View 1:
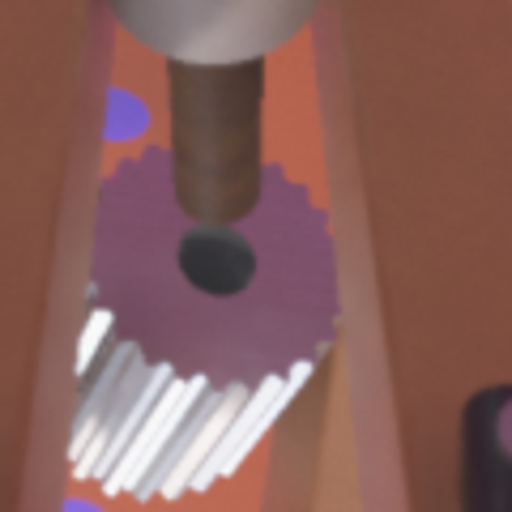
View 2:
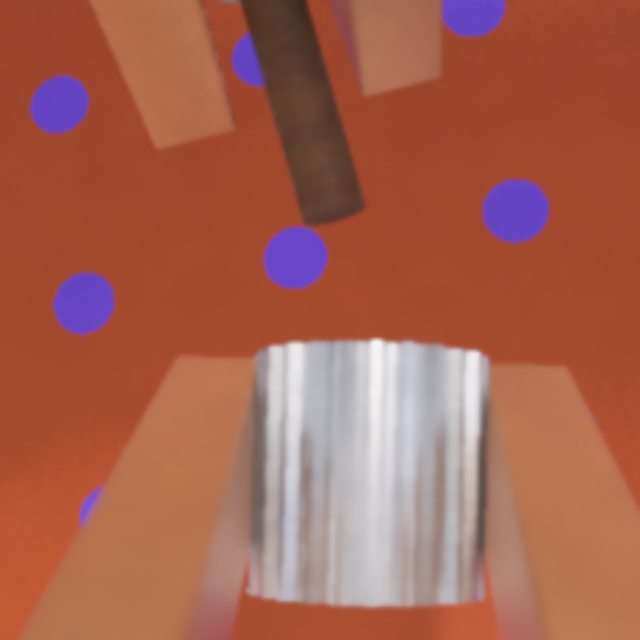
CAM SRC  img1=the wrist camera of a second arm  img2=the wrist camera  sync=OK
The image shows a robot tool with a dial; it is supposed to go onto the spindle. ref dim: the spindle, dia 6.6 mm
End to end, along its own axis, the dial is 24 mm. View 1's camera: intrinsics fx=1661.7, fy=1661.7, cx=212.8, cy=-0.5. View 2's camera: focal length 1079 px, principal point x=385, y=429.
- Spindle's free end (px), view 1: x=217, y=187
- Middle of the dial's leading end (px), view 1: x=216, y=258
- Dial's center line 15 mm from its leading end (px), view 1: x=168, y=336
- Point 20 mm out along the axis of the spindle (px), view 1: x=219, y=307
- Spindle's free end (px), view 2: x=334, y=214
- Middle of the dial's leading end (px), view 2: x=372, y=358
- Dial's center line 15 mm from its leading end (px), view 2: x=369, y=505
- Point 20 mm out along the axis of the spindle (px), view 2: x=389, y=404
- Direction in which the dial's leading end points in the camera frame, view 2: [0.02, -1.00, 0.07]
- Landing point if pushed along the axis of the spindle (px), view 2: x=332, y=219
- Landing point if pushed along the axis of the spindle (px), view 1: x=214, y=166
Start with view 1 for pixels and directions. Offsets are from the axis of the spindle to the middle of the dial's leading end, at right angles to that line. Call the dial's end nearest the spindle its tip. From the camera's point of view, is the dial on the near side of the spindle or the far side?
The far side.
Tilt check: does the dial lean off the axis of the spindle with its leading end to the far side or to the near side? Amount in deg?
1° to the far side
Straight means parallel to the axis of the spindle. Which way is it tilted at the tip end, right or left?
right
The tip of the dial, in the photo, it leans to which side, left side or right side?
right
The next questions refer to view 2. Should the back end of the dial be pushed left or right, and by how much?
Right, 17°
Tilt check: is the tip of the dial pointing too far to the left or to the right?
right
